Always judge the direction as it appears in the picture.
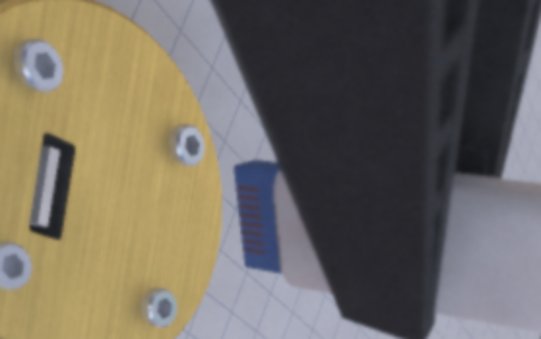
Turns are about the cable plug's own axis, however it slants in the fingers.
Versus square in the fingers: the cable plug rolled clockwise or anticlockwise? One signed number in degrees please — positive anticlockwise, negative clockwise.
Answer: -27
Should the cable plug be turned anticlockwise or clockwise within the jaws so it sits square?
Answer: Anticlockwise
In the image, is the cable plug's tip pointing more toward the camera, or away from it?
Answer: Away
